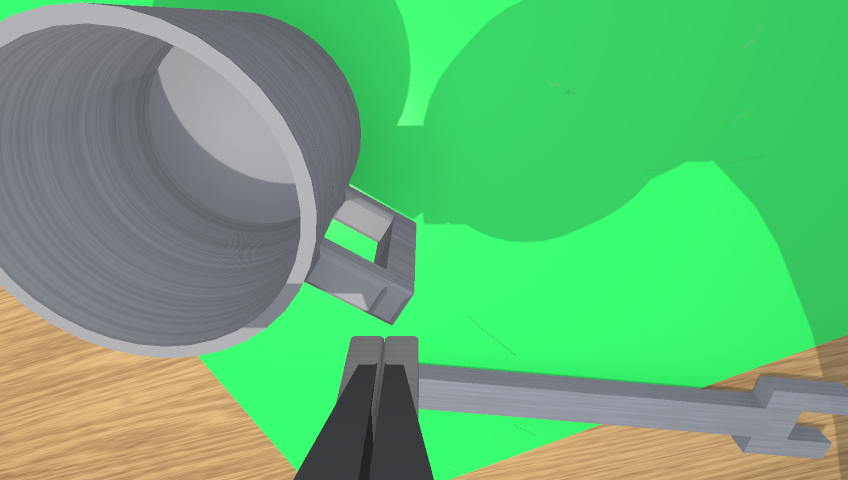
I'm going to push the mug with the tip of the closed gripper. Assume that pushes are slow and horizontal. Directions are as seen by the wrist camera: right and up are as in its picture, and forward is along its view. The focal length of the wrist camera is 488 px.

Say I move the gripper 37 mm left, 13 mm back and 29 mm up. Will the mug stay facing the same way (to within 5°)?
Yes

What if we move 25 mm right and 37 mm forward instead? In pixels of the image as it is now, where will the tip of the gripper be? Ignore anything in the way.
(467, 334)

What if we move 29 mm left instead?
(274, 361)
